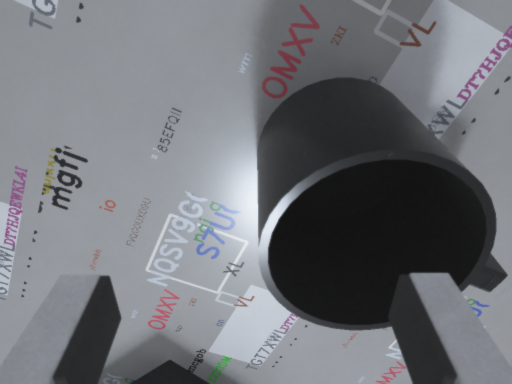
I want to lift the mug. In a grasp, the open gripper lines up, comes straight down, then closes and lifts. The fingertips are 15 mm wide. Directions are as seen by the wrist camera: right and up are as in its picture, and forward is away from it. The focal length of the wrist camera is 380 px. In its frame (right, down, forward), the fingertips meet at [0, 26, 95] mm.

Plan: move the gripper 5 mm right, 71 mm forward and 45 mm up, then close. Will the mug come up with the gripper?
Yes

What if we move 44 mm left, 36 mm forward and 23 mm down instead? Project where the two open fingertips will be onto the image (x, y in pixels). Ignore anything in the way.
[26, 336] and [228, 335]

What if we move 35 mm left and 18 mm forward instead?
[19, 280] and [252, 279]

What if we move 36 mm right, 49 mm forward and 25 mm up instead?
[259, 196] and [441, 195]

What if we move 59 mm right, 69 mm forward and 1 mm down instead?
[313, 255] and [472, 254]

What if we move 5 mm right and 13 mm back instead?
[117, 314] and [439, 312]

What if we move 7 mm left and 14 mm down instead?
[88, 353] and [365, 352]
